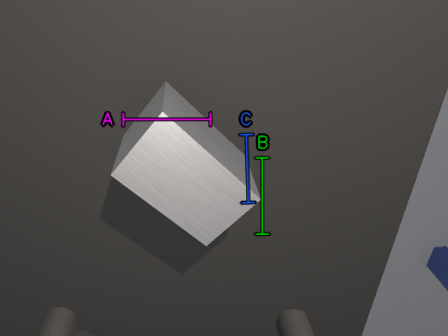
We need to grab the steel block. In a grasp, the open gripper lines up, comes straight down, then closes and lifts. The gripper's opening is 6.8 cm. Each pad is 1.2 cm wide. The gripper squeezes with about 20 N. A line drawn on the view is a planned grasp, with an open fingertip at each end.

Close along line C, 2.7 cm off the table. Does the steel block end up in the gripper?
No
